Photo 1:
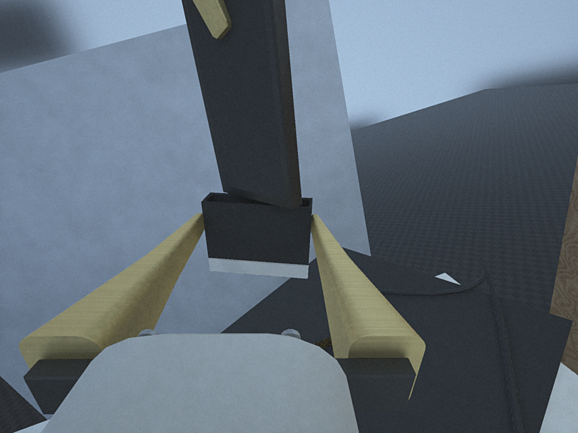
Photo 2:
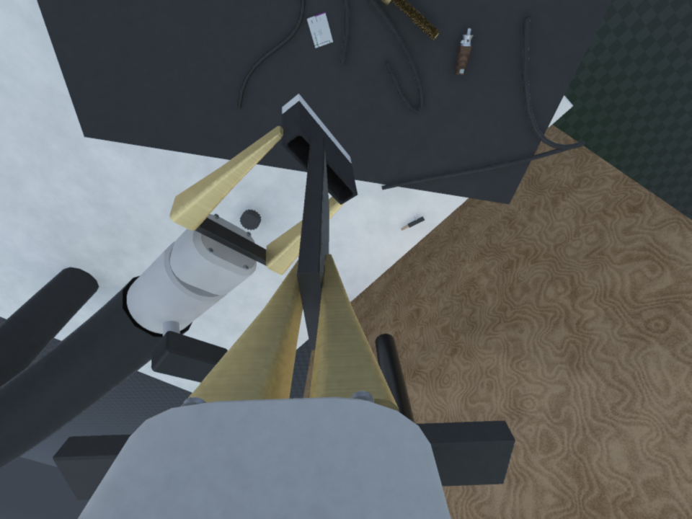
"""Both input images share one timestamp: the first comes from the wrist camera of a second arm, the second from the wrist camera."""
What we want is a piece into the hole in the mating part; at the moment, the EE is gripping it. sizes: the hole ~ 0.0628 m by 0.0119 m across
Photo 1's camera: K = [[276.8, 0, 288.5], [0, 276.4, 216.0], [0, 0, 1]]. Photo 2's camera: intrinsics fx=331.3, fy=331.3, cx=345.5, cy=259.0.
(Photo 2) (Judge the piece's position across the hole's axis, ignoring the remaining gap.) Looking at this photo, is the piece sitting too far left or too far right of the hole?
It's sitting too far left.
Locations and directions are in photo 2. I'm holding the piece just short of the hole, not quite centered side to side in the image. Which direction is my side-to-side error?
Leftward.
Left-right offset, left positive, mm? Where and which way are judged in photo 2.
1.9 mm
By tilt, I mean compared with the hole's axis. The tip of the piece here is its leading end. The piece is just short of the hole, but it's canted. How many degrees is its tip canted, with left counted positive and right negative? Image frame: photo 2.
-4.5°
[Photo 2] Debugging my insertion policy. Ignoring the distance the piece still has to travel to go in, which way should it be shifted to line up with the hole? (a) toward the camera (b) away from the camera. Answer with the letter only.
a
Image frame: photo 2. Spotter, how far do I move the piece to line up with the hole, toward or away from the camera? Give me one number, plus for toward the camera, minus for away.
+2.7 mm
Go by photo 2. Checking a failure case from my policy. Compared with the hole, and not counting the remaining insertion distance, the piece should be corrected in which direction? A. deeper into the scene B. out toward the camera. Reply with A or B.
B
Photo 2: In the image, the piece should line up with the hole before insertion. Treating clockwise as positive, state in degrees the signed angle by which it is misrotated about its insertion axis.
+33.9°
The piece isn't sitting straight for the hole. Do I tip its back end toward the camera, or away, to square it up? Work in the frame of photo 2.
Away
